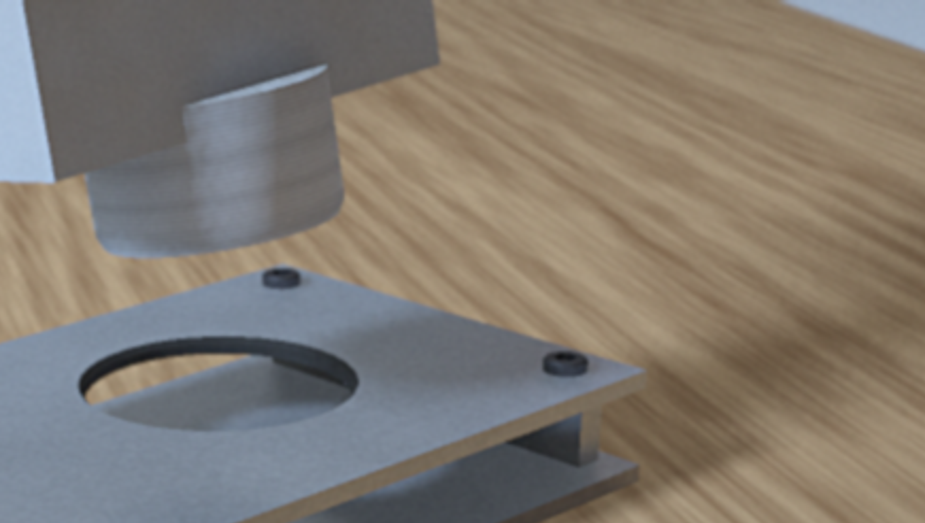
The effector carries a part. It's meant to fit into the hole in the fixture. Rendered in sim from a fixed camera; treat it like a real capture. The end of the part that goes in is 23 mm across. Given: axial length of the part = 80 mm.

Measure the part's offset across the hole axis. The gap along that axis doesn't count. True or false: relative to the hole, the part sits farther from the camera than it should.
False
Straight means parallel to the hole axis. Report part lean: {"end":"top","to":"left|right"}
{"end":"top","to":"left"}
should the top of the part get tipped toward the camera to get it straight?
yes
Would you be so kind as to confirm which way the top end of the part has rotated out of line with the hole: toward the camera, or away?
Away
